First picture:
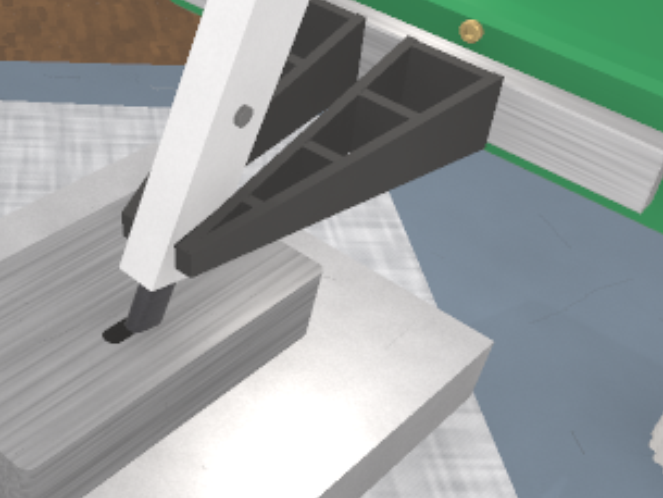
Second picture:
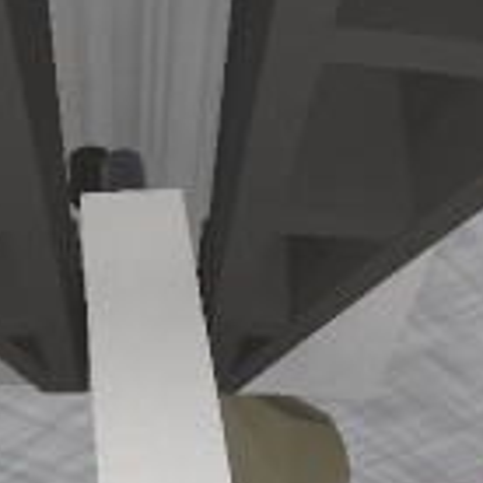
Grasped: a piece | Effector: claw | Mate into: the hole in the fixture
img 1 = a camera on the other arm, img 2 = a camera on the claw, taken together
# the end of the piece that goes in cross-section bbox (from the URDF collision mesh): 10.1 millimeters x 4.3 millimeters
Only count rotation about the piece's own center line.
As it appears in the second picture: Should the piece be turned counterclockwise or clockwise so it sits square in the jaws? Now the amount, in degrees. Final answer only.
clockwise, 0.5°
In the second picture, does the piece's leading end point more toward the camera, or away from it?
away
